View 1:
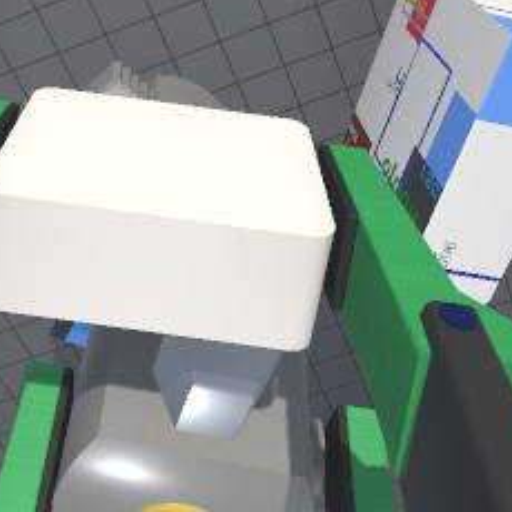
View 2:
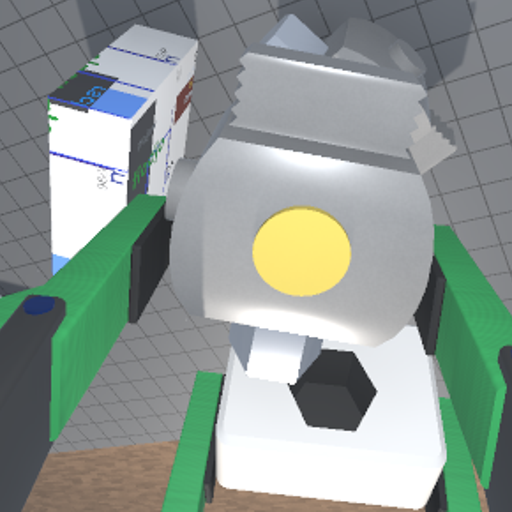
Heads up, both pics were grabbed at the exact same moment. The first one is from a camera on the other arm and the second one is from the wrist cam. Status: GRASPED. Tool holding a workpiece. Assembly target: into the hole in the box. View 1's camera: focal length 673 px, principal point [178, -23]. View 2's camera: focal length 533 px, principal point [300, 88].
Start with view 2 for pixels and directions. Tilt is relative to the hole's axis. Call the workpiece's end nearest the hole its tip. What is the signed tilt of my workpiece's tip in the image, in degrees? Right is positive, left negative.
-4°
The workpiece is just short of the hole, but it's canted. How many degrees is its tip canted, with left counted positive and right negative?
+4°
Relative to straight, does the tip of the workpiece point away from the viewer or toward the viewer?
toward
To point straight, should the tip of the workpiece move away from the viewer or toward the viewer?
away
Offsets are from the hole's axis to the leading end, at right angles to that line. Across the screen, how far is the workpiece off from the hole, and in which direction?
18 mm to the left
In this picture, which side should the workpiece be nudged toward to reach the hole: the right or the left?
It should be nudged toward the right.
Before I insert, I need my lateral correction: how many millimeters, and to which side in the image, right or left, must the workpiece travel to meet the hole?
18 mm, right
